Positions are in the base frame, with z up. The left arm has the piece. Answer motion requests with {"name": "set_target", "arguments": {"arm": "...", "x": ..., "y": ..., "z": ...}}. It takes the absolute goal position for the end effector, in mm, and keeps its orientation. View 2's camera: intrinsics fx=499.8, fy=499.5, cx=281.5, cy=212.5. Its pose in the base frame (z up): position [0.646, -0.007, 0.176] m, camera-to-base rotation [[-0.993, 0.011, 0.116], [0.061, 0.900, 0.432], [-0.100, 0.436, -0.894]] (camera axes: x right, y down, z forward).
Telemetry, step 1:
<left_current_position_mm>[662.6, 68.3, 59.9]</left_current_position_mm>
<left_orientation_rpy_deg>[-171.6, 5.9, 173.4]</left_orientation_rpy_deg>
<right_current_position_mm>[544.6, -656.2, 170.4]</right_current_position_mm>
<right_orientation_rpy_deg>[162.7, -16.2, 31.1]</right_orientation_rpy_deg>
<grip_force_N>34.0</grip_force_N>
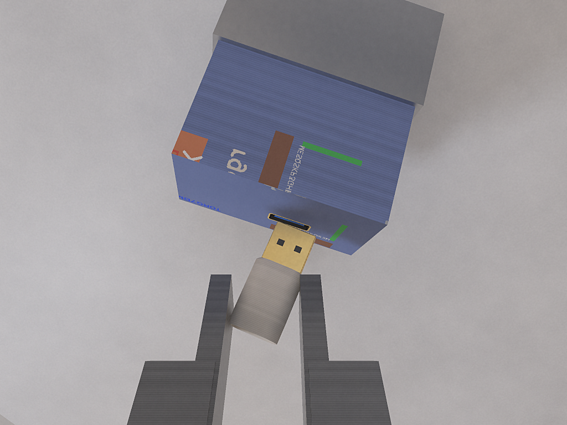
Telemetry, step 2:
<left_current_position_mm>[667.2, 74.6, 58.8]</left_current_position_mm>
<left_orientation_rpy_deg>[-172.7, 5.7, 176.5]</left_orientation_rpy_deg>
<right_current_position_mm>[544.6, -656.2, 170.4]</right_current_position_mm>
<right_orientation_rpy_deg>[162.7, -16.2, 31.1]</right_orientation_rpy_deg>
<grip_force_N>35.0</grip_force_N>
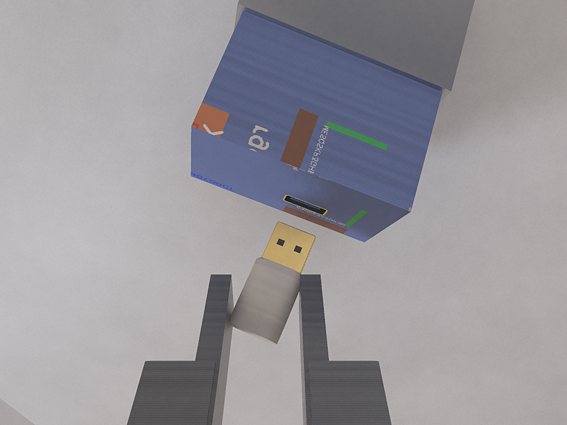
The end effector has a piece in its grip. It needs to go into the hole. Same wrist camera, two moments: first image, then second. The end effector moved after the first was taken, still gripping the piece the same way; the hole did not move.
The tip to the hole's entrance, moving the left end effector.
{"name": "set_target", "arguments": {"arm": "left", "x": 664.9, "y": 69.2, "z": 52.8}}
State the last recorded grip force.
35.0 N
